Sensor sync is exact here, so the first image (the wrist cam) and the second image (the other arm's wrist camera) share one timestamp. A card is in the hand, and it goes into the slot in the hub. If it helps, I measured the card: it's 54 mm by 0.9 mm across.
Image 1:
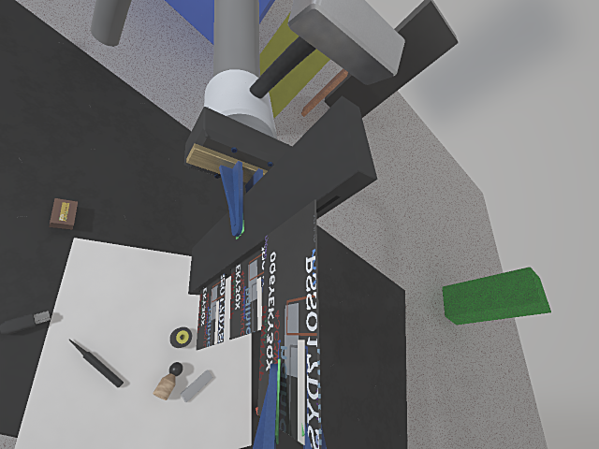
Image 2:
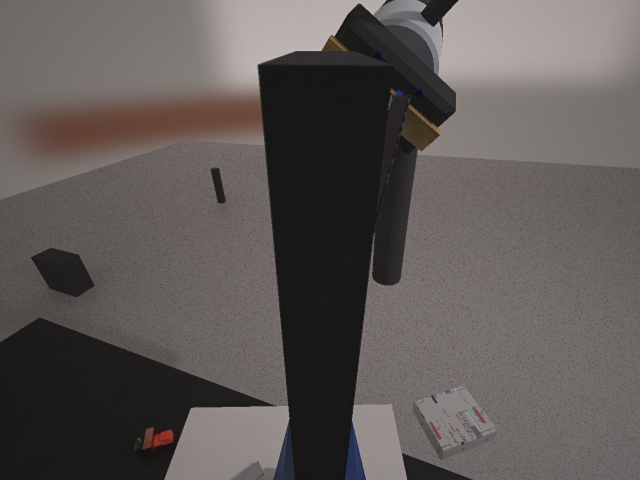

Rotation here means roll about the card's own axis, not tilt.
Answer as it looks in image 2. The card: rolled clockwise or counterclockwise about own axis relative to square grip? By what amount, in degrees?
26° counterclockwise

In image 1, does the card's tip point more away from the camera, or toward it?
away

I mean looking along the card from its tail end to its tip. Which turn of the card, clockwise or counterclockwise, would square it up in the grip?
counterclockwise

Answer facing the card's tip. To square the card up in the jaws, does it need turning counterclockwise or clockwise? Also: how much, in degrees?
26° clockwise

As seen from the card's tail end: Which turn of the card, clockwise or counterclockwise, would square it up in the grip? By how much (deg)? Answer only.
26° counterclockwise
